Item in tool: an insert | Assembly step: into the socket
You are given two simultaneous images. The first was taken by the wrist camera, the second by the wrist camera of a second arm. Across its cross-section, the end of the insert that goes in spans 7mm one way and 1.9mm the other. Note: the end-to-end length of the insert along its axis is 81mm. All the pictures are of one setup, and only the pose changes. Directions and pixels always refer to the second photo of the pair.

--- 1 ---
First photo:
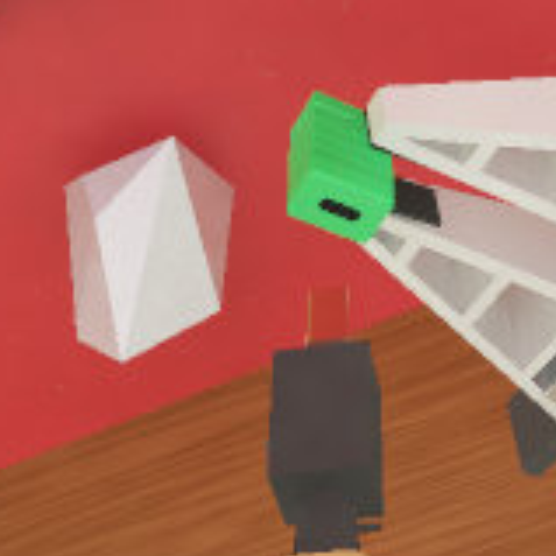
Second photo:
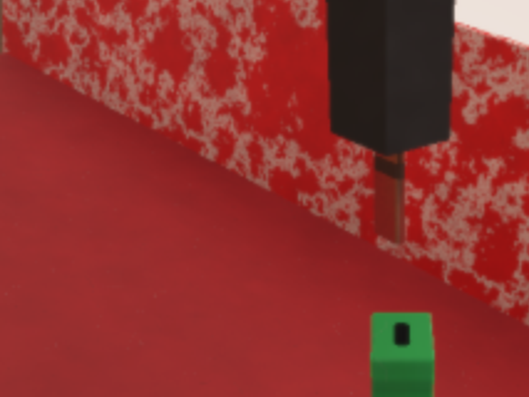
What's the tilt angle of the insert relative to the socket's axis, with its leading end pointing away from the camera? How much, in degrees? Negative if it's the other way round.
0.0

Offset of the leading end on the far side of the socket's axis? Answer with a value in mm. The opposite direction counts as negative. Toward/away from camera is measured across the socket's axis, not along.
1

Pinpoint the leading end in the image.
(389,237)

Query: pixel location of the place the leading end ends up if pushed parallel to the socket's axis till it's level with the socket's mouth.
(388,331)

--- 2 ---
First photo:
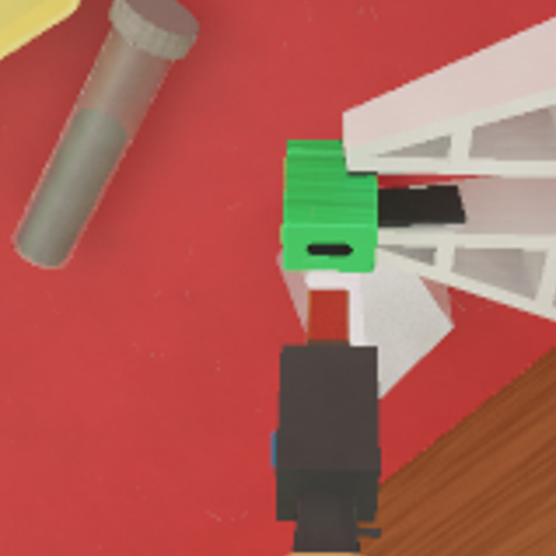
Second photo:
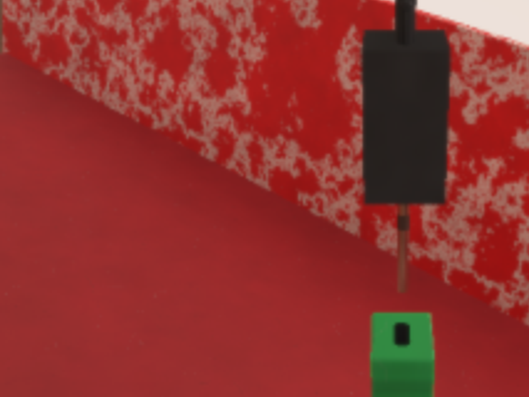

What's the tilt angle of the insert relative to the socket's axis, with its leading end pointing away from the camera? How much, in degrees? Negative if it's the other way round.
0.0

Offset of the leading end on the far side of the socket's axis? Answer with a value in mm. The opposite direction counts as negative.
0

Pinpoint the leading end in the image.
(402,283)

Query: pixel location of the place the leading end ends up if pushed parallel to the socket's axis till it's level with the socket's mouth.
(401,334)

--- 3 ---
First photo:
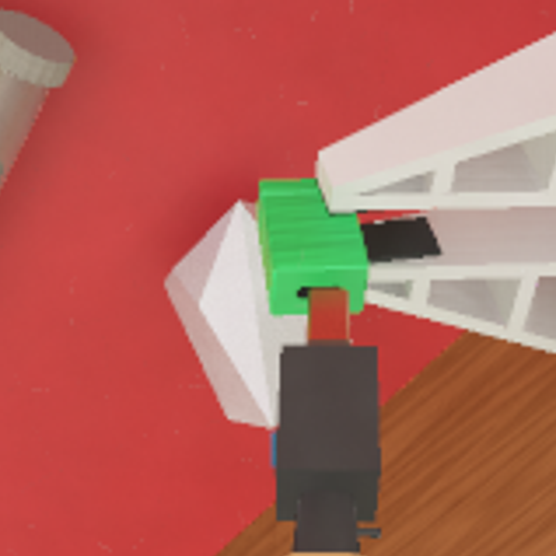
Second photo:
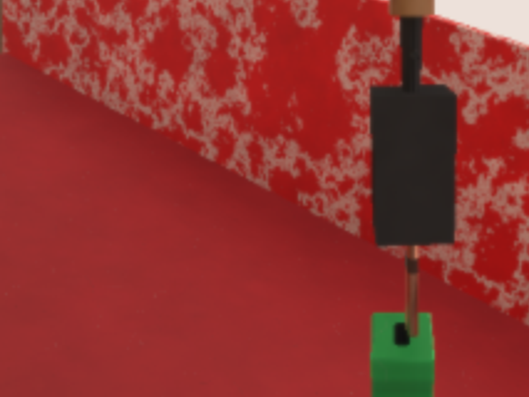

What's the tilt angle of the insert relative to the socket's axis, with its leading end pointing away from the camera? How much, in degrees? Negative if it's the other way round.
-8.4

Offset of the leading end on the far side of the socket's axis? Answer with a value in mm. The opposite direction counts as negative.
-1

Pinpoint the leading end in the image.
(411,329)

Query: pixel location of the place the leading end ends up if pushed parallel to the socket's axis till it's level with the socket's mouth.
(411,337)
